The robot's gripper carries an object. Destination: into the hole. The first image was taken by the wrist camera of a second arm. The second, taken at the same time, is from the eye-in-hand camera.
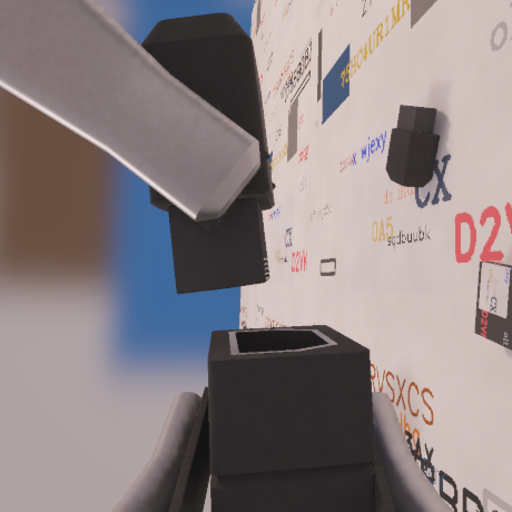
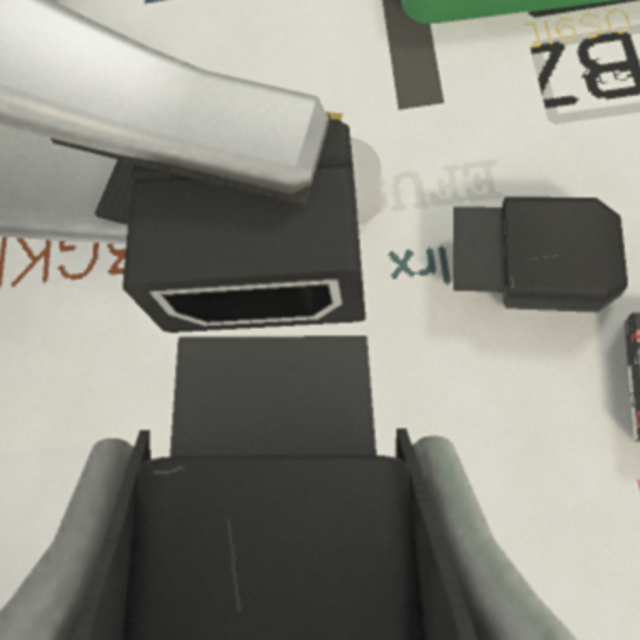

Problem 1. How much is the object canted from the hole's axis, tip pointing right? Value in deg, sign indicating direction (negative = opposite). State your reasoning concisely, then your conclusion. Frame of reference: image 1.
Tip at (229, 285)
30 mm back along its center line: (211, 121)
If it were straight, that would be at (225, 121)
The difference has a component of 13.7 px left
At about 5.47 px/mm, that's 13.7 / 5.47 = 2.5 mm
Its rear end leans asin(2.5 / 30) = 5° that way, so its tip points right
=> 5
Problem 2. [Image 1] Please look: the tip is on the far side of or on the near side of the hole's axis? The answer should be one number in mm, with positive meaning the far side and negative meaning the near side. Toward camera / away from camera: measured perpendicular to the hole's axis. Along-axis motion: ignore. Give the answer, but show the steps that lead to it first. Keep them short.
Image 1: tip at (229, 285), hole at (278, 339)
Image 2: tip at (272, 354), hole at (252, 305)
Let g be the gap along the axis, d the offset away from image 1's camera, and s the offset to the right in image 1
s ≈ -8.2 mm
In image 1 it looks 9.6 mm out along the axis: 0.99 g + 0.15 d + 0.01 s = 9.6
In image 2 it looks 2.6 mm across the axis (right is positive): 0.99 d + 0.1 s = 2.6
Solving: g = 9.3 mm, d = 3.5 mm
=> 3.5
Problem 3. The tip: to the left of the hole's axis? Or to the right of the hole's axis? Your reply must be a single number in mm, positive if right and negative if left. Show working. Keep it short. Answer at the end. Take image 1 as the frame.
Tip at (229, 285), hole at (278, 339)
Gap along the axis ≈ 9.3 mm
Pushed straight in, it lands at (231, 338)
Its miss has a component of 47.3 px left
Scale that way ≈ 5.78 px/mm
Offset = 47.3 / 5.78 = 8.2 mm
=> -8.2
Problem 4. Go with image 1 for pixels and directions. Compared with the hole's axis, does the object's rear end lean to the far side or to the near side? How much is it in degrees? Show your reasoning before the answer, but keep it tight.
Tip at (229, 285)
30 mm back along its center line: (211, 121)
If it were straight, that would be at (225, 121)
The difference has a component of 0.2 px to the near side
At about 1.63 px/mm, that's 0.2 / 1.63 = 0.1 mm
Its rear end leans asin(0.1 / 30) = 0° that way
=> 0 deg
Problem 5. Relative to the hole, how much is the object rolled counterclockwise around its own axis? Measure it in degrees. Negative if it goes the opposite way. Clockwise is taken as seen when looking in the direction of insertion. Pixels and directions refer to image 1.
-8
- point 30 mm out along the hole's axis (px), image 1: (272, 165)
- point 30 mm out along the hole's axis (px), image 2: (252, 542)
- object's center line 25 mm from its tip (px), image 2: (273, 582)
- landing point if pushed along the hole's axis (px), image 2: (271, 284)
